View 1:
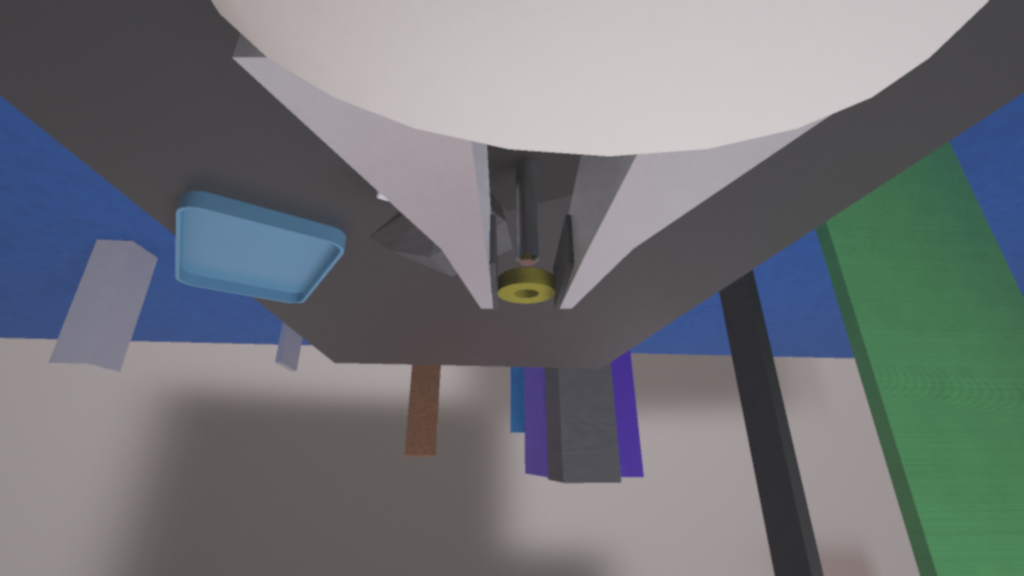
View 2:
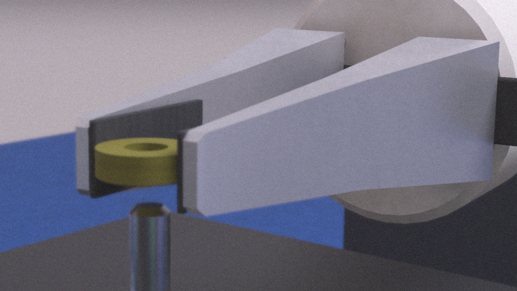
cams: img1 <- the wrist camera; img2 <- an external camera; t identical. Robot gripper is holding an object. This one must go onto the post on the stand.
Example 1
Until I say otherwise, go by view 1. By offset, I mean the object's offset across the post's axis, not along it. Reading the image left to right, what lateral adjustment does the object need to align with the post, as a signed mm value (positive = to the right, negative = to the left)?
+0.7 mm

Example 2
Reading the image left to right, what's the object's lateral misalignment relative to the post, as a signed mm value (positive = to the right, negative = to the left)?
-0.7 mm

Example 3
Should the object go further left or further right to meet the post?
right
